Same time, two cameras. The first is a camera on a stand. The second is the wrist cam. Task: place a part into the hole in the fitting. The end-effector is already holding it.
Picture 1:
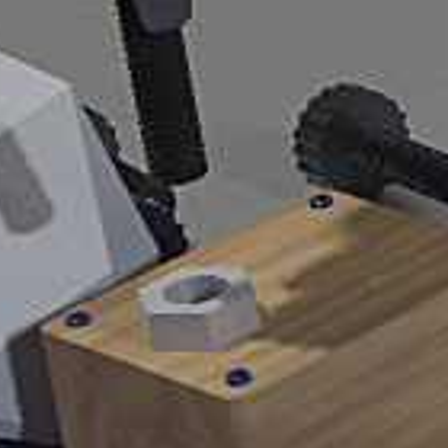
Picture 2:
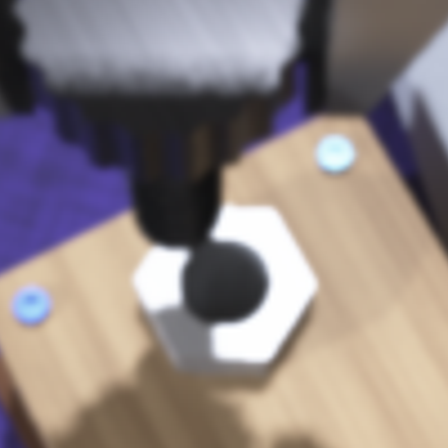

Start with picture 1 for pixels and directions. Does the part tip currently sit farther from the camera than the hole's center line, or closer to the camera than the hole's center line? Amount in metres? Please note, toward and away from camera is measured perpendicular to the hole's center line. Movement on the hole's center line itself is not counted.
closer, 0.005 m
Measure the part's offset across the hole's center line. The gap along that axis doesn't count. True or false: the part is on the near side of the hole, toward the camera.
True
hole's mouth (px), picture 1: [195, 289]
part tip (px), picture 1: [179, 175]
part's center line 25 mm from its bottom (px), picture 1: [151, 32]
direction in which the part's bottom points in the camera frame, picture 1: [0.09, 0.89, 0.44]
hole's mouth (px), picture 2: [225, 281]
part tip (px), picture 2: [177, 211]
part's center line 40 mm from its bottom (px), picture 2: [163, 40]
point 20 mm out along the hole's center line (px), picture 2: [222, 221]
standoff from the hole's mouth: 0.023 m
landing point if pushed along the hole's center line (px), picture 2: [185, 281]
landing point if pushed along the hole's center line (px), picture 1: [201, 300]
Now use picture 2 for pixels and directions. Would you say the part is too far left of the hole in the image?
Yes
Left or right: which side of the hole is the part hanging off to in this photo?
left
